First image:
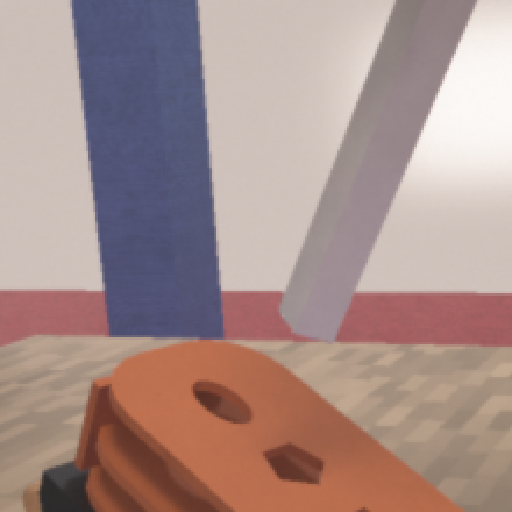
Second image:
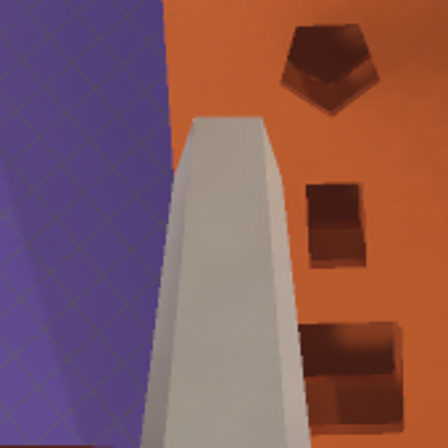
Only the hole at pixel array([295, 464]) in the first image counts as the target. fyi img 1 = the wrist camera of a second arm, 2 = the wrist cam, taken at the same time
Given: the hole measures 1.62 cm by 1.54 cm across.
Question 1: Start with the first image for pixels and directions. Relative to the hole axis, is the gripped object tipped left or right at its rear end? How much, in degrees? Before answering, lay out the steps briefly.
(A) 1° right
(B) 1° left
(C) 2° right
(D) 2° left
Leading end at (309, 325)
50 mm back along its center line: (402, 95)
If it were straight, that would be at (391, 93)
The difference has a component of 10.7 px right
At about 5.51 px/mm, that's 10.7 / 5.51 = 1.9 mm
Its rear end leans asin(1.9 / 50) = 2° that way, so its leading end points left
So: C
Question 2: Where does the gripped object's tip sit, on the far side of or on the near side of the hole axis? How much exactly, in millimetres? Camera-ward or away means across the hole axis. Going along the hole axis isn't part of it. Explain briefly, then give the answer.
The first image: leading end at (309, 325), hole at (295, 464)
The second image: leading end at (227, 159), hole at (329, 67)
Let g be the gap along the axis, d the offset away from the first image's camera, and s the offset to the right in the first image
s ≈ -7.6 mm
In the first image it looks 28.0 mm out along the axis: 0.82 g + 0.57 d + 0.01 s = 28.0
In the second image it looks -14.4 mm across the axis (right is positive): 0.88 d + 0.48 s = -14.4
Solving: g = 42.7 mm, d = -12.2 mm
So: 12.2 mm to the near side
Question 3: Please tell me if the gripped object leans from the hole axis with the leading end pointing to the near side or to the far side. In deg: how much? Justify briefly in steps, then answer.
If it were straight, the gripped object would be seen about 62° from end-on
It's seen about 64° from end-on
Its rear end leans 64 - 62 = 2° to the far side, so its leading end points to the near side
So: 2° to the near side
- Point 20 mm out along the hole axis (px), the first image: (320, 397)
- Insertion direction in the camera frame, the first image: [-0.29, 0.76, 0.59]
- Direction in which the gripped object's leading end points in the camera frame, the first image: [-0.33, 0.76, 0.56]
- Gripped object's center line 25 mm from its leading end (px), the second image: (227, 239)
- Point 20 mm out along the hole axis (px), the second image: (333, 102)
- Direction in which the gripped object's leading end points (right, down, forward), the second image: [0.02, -0.16, 0.99]
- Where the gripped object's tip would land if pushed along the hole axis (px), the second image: (239, 72)
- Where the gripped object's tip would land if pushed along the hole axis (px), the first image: (254, 481)
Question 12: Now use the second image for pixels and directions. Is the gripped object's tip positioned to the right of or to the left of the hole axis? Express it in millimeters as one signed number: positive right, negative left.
-14.4
